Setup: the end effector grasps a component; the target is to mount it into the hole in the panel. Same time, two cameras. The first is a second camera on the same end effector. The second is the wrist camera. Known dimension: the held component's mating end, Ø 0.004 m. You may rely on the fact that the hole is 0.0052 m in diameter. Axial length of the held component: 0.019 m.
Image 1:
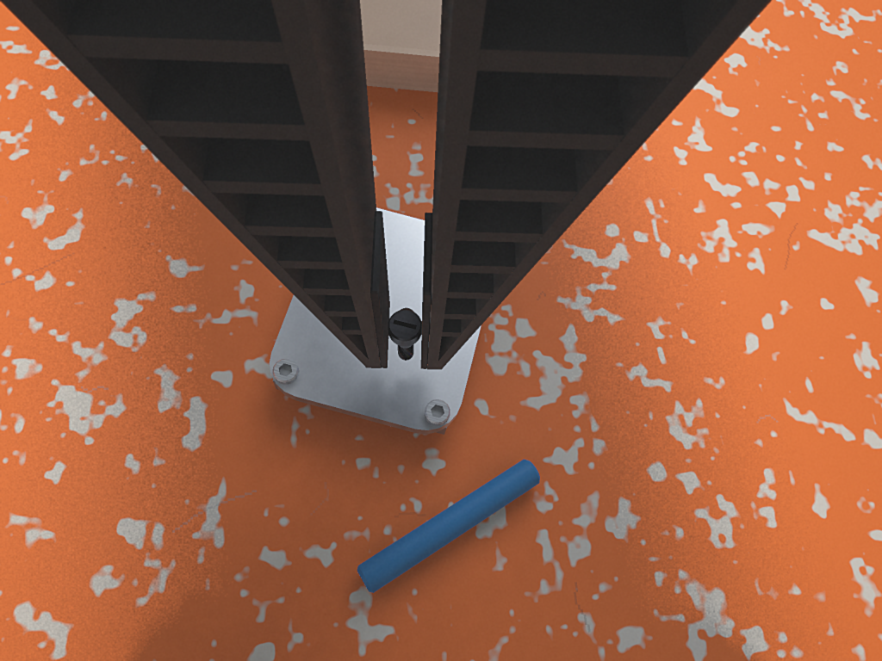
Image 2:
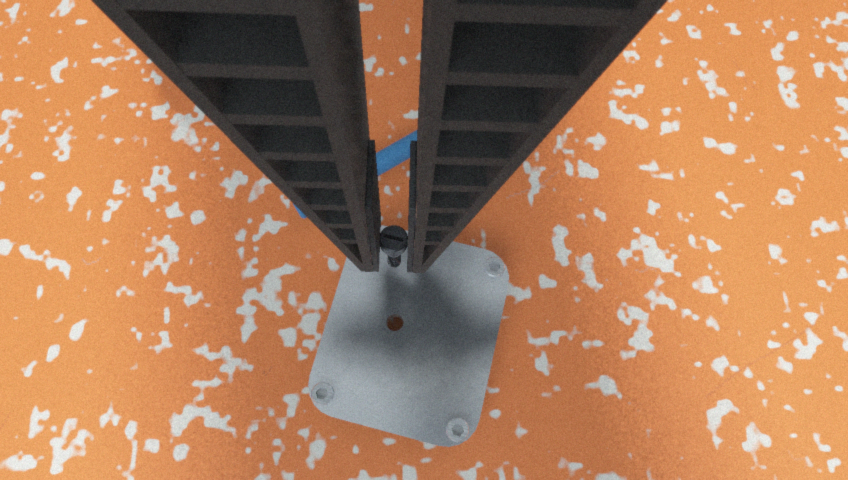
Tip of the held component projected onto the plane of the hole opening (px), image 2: (396, 273)
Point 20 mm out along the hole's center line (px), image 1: (410, 283)
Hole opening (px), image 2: (394, 322)
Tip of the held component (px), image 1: (405, 353)
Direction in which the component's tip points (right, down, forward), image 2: [-0.04, 0.36, 0.93]
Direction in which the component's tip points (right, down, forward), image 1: [-0.04, 0.36, 0.93]
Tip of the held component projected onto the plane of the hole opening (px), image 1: (403, 370)
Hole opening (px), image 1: (406, 316)
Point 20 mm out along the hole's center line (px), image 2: (390, 308)
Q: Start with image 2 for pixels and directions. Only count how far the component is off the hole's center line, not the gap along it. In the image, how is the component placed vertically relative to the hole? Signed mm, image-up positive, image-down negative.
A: +15.6 mm
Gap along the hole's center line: 12.5 mm
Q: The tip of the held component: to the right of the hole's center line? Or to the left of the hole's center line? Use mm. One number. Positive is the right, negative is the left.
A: 0.4
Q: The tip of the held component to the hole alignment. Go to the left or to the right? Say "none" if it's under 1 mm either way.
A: none
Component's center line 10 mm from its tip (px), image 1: (405, 339)
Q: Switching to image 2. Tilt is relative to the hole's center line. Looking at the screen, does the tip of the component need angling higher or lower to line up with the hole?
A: Higher
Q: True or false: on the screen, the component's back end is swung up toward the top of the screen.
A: True
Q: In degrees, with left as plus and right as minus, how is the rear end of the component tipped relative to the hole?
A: -3.1°
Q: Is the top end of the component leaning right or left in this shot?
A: Right.
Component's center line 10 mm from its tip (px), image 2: (393, 249)
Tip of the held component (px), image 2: (394, 261)
